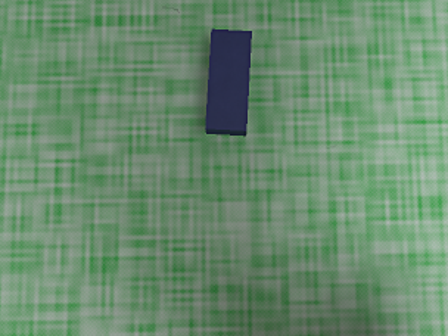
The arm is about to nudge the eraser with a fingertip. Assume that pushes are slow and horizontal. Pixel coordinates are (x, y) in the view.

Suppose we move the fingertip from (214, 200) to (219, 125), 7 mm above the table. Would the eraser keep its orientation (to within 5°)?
Yes
